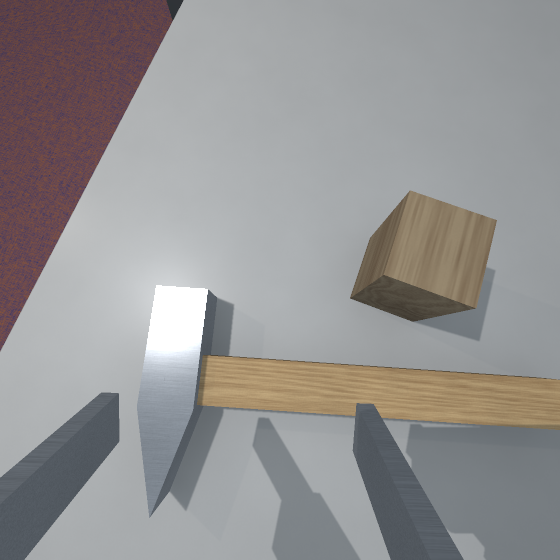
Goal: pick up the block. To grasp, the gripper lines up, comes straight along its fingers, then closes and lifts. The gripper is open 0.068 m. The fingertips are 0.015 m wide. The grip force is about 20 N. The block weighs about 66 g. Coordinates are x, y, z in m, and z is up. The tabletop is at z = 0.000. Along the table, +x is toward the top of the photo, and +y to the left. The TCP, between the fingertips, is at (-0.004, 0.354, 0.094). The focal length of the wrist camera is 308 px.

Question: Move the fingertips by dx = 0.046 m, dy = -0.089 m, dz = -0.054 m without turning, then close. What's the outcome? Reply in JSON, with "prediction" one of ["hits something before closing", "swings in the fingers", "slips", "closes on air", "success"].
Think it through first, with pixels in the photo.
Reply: Open fingertips: (364, 294) and (499, 300)
Their height above the table: 0.040 m
Way in: clear.
The fingers overlap it by 0.023 m from their tips.
Width at the pads: 0.042 m
Once gripped, the pads press on it about 5° from head-on.
Weight: about 66 g
Center of mass: (411, 265)
The pads can hold that.
Answer: {"prediction": "success"}
